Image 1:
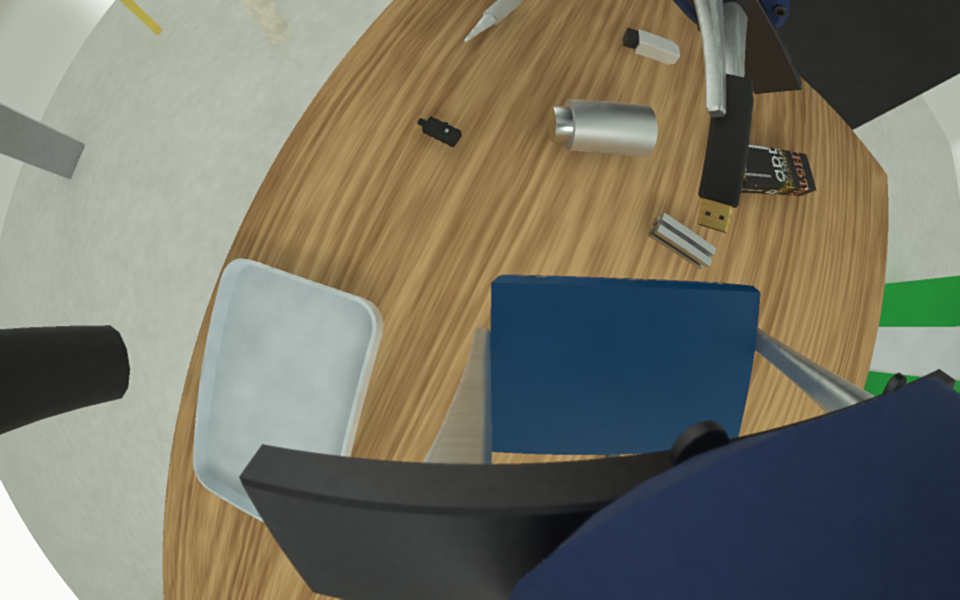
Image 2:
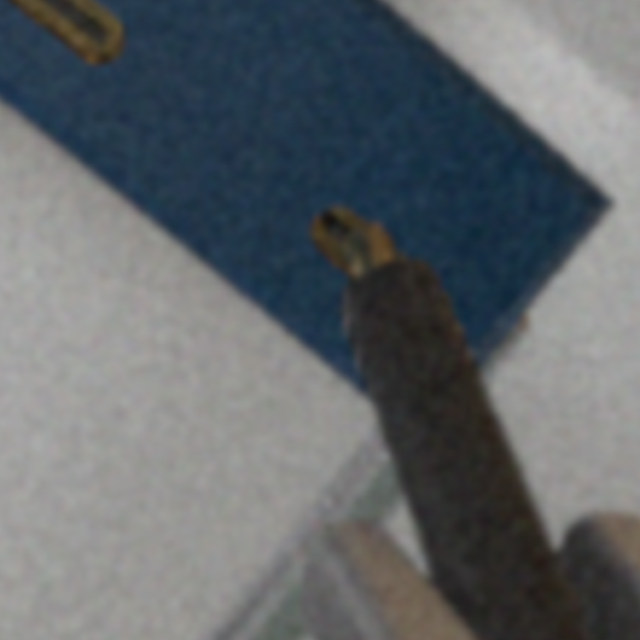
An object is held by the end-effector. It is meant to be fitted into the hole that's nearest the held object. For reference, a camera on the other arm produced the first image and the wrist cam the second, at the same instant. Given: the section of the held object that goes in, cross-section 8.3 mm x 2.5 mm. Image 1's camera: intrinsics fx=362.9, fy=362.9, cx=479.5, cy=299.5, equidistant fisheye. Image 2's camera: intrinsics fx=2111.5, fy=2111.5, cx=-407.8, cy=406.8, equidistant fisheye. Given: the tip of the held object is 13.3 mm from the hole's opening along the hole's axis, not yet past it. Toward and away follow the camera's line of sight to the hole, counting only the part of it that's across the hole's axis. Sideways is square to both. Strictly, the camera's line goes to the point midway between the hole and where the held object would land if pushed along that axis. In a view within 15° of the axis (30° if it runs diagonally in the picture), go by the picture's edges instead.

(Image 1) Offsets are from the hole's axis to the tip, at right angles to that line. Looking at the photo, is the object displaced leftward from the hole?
Yes
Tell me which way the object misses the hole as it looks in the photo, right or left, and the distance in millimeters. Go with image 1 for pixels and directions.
Left, 2 millimeters
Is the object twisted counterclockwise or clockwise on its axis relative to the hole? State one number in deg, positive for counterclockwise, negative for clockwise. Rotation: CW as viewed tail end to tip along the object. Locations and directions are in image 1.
-29
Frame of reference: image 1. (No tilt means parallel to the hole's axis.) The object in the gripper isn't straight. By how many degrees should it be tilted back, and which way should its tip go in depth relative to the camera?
3°, tip toward the camera
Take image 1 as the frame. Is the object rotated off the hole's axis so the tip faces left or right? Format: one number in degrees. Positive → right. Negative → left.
-15
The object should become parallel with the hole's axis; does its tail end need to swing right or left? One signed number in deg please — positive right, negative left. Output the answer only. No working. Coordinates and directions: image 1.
-15
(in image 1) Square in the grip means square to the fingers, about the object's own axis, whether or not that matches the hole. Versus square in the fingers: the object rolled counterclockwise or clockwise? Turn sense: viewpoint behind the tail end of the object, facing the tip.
Counterclockwise
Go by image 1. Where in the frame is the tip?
[711, 228]
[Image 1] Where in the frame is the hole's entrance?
[717, 283]
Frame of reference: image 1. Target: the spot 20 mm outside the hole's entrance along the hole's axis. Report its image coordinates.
[717, 203]
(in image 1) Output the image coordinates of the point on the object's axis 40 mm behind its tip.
[734, 83]
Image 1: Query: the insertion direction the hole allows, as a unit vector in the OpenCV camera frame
[-0.02, 1.00, 0.09]
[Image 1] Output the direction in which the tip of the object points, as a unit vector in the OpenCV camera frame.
[-0.19, 0.94, 0.28]
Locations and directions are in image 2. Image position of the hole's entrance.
[374, 264]
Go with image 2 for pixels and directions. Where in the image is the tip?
[384, 289]
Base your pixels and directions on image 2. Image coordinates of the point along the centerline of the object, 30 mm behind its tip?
[511, 626]
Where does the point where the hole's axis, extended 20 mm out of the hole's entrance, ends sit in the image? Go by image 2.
[431, 342]
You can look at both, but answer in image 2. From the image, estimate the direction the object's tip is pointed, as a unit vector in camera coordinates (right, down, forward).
[0.15, -0.49, 0.86]
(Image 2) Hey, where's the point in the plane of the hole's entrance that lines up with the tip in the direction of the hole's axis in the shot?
[350, 242]
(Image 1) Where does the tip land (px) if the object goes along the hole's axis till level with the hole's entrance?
[710, 282]
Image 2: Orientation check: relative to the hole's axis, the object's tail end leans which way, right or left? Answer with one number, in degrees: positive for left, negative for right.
-4
